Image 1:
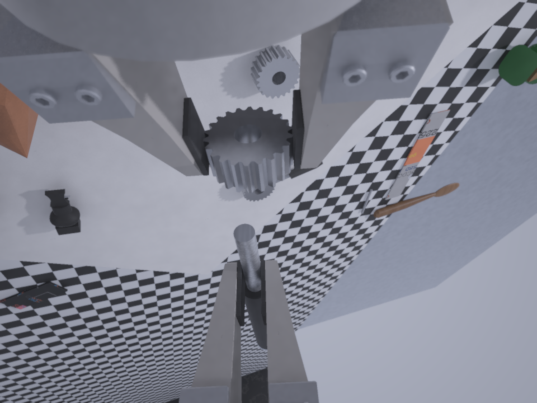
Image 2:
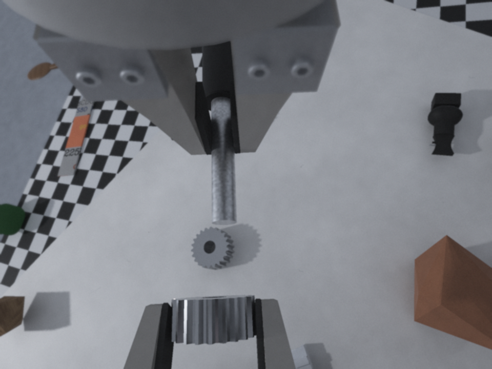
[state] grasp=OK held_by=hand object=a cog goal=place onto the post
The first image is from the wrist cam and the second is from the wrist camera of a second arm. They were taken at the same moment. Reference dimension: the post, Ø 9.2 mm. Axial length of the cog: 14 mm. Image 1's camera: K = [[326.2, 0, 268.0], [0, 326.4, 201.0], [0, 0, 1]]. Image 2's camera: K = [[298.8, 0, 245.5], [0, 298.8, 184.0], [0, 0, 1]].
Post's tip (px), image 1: (244, 232)
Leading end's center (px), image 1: (251, 161)
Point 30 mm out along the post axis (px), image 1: (234, 185)
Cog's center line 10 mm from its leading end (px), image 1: (249, 141)
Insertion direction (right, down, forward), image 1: [0.06, 0.62, 0.78]
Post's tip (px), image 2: (224, 222)
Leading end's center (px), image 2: (213, 297)
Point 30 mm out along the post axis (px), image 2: (226, 311)
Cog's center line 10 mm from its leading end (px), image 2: (214, 325)
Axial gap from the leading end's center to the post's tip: 26.0 mm
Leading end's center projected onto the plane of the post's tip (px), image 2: (213, 230)
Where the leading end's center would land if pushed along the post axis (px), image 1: (257, 203)
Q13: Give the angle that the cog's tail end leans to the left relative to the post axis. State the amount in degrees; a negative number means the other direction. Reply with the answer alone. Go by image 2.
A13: 0
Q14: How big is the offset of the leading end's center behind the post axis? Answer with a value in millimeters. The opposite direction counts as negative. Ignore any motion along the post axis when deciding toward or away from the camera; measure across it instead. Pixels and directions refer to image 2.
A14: +15.8
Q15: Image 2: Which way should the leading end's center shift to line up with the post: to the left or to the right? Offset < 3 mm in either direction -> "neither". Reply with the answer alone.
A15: Right
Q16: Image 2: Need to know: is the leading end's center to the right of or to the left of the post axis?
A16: Left
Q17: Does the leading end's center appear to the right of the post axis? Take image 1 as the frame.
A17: Yes
